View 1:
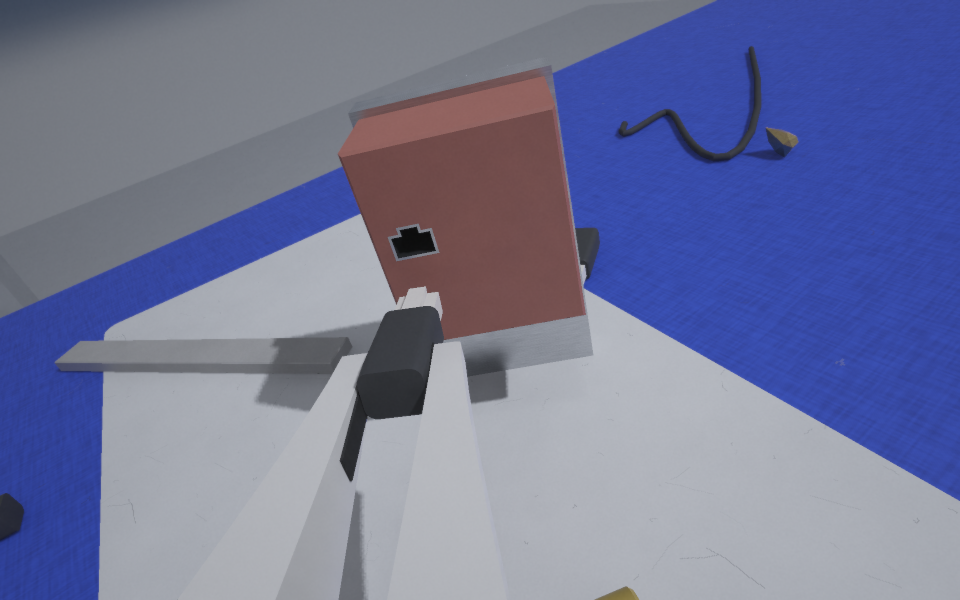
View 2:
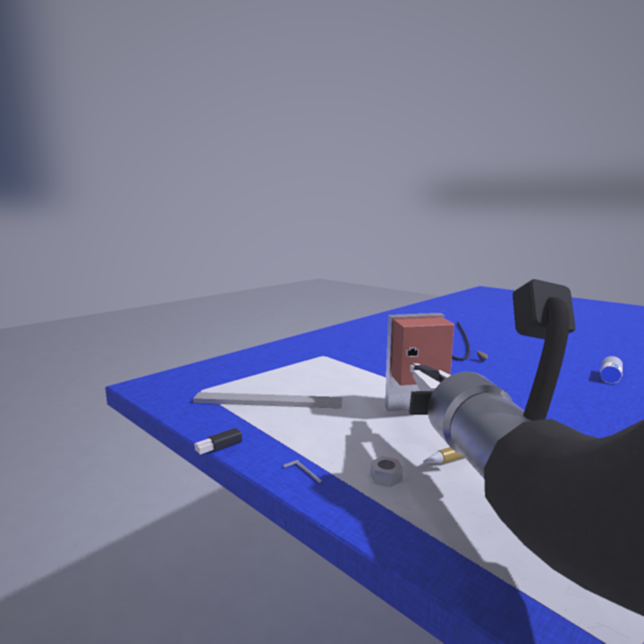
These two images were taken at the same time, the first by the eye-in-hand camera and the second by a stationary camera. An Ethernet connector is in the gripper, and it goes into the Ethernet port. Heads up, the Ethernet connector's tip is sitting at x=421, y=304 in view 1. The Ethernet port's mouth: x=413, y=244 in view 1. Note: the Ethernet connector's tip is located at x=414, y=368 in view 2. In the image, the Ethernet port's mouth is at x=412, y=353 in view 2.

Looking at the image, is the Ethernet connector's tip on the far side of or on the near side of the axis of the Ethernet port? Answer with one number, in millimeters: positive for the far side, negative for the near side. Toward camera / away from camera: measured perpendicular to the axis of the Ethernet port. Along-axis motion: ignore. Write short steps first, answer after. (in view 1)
View 1: leading end at x=421, y=304, Ethernet port at x=413, y=244
View 2: leading end at x=414, y=368, Ethernet port at x=412, y=353
Let g be the gap along the axis, d the offset away from view 1's camera, and s the offset to the right in view 1
s ≈ 5.4 mm
In view 1 it looks 16.6 mm out along the axis: 0.5 g + 0.87 d - 0.03 s = 16.6
In view 2 it looks 10.9 mm across the axis (down is positive): 0.96 d - 0.27 s = 10.9
Solving: g = 11.1 mm, d = 12.9 mm
Answer: 12.9
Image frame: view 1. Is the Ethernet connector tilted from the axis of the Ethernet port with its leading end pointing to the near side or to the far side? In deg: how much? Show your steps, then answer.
If it were straight, the Ethernet connector would be seen about 36° from end-on
It's seen about 26° from end-on
Its tail end leans 36 - 26 = 10° to the near side, so its leading end points to the far side
Answer: far side, 10 deg
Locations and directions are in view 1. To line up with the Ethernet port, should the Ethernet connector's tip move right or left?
left
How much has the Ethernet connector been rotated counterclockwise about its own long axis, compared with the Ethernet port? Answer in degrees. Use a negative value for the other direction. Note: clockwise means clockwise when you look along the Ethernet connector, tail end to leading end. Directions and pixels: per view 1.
-3
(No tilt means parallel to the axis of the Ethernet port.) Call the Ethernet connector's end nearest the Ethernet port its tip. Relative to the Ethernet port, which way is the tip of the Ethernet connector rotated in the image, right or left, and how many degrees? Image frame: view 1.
Right, 4 degrees
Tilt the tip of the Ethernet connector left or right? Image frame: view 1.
Left
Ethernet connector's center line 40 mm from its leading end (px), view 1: x=398, y=378
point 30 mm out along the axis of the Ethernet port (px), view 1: x=401, y=302
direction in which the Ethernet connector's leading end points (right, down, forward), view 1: [0.03, -0.43, 0.90]
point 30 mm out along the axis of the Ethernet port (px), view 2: x=422, y=361
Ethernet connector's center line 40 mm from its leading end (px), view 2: x=429, y=375
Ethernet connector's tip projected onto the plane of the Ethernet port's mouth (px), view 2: x=411, y=365
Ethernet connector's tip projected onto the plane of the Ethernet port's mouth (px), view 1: x=424, y=283
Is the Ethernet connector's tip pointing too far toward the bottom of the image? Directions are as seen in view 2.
Yes
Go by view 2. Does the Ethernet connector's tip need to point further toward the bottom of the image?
No
